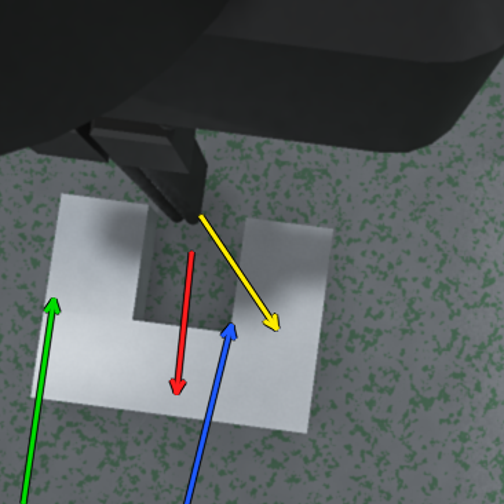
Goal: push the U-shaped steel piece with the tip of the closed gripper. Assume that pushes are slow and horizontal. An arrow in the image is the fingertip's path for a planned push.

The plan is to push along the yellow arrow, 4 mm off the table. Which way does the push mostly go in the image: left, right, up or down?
down

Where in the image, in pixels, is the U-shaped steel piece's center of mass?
[185, 324]

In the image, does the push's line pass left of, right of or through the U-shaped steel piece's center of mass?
Right of it

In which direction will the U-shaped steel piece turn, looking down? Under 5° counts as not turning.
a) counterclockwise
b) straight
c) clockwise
c
